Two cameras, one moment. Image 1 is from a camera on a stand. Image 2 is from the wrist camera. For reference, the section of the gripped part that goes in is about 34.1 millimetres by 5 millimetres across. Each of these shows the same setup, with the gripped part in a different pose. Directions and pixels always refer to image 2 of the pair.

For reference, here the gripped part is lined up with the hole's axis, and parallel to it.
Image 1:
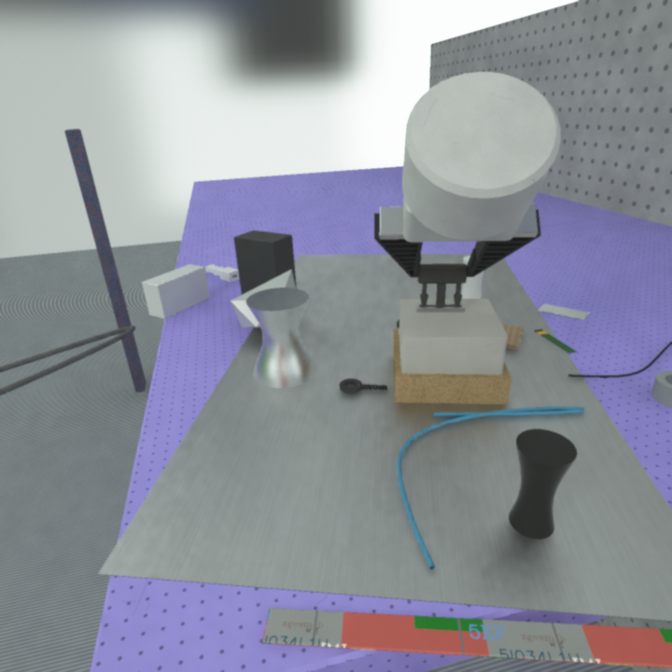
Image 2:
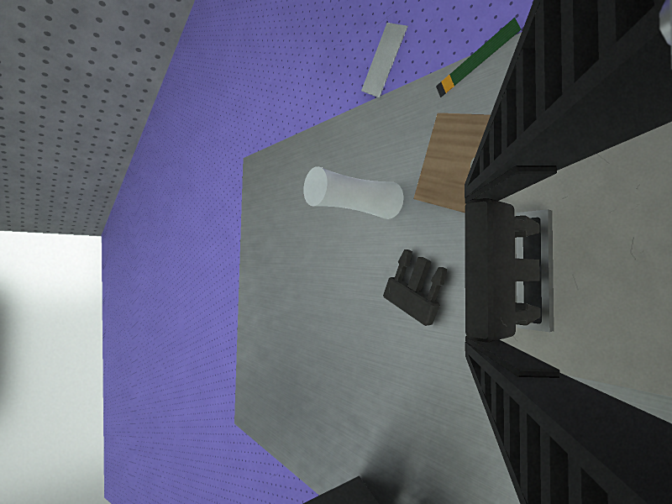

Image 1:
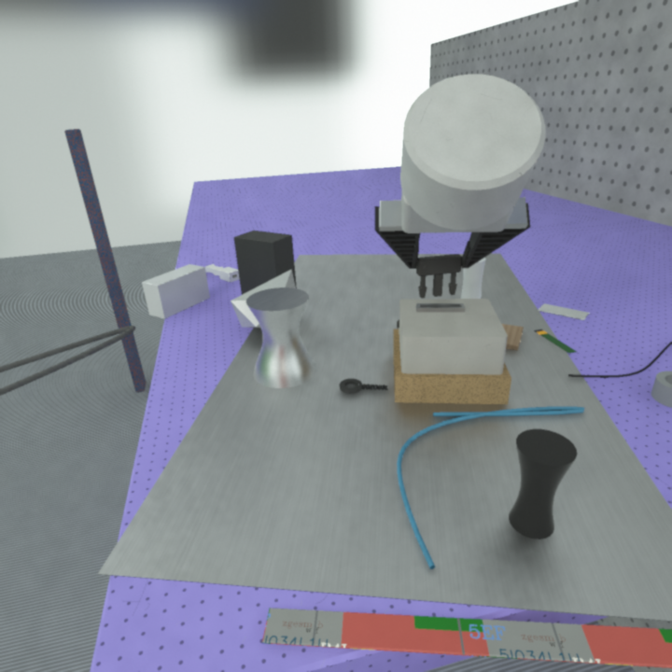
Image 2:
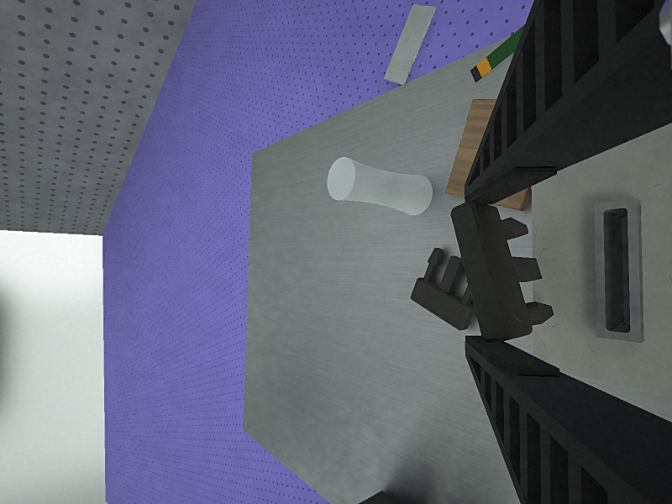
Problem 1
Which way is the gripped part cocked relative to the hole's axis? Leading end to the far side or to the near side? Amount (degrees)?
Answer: 0 degrees
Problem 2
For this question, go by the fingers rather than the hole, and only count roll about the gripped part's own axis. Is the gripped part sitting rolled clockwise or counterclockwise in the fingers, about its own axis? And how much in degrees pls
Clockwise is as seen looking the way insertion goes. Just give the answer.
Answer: 15 degrees counterclockwise
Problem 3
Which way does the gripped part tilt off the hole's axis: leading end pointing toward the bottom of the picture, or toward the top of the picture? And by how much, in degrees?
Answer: 0 degrees
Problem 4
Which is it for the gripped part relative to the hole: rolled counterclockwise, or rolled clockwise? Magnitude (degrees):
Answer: 15 degrees counterclockwise
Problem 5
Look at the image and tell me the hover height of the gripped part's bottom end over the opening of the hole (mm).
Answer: 0.1

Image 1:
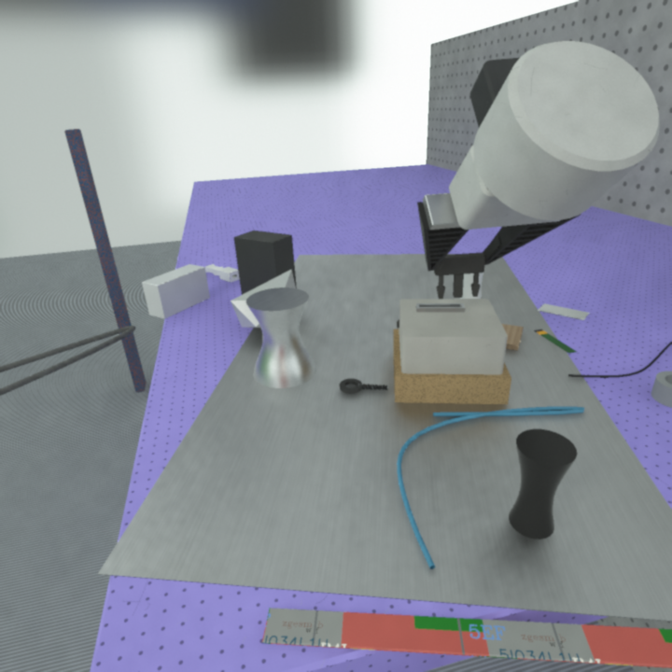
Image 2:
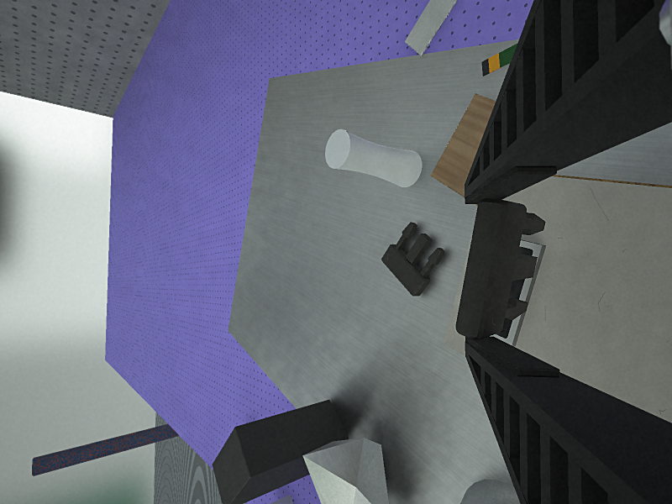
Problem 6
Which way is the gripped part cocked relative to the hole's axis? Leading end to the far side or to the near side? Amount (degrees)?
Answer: 3 degrees to the far side
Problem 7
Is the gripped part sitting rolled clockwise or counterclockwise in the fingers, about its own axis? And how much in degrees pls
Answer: 13 degrees clockwise
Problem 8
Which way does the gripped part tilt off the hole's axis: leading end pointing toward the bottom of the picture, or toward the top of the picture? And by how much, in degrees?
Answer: 3 degrees up
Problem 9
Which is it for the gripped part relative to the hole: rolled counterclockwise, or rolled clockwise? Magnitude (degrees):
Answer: 4 degrees counterclockwise
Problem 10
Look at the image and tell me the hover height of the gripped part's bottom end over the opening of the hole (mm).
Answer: 10.7
